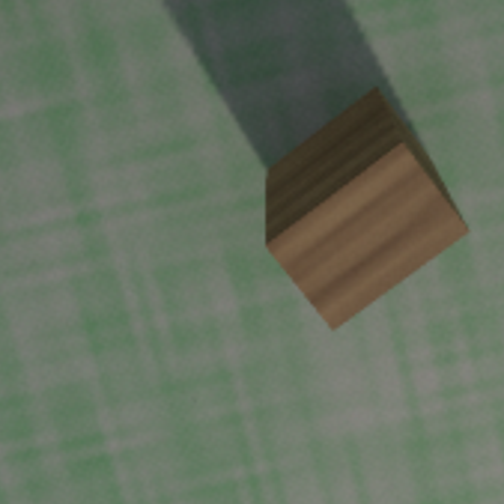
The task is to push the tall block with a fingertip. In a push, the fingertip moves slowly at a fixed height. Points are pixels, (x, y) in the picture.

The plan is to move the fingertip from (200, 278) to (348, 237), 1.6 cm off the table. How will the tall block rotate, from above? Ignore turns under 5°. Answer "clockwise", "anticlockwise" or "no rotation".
anticlockwise
